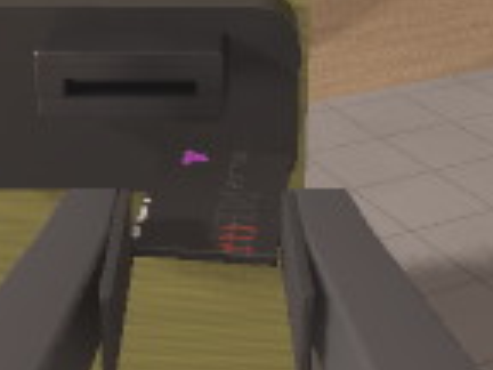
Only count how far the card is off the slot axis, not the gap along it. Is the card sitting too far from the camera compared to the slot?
Yes
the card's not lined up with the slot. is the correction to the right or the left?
to the left
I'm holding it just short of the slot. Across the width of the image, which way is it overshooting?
To the right.
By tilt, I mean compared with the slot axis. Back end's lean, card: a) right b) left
b
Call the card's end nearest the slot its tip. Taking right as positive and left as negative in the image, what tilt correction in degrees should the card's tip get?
-4°
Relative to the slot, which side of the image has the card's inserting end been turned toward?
Right
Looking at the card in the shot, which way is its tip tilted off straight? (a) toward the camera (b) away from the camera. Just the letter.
a
